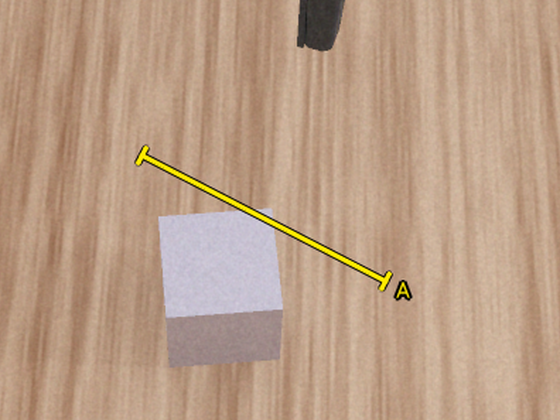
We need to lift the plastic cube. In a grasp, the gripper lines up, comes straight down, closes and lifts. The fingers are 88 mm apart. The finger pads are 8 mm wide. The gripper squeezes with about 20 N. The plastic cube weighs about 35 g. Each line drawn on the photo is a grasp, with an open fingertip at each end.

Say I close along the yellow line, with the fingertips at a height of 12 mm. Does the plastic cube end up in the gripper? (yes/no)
no
